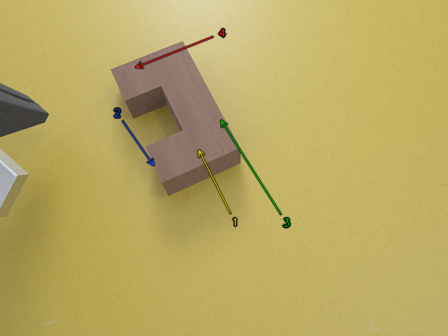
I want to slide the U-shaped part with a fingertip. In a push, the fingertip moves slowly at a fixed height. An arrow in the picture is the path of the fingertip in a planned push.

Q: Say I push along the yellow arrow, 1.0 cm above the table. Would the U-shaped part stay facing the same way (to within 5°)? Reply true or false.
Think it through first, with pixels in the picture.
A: The push goes from (230, 213) to (199, 150).
In the picture, it goes mostly up.
The center of mass is at (180, 114).
The push's line passes through the center of mass.
Pushing up, through the center of mass, slides it with almost no turn.
Answer: true
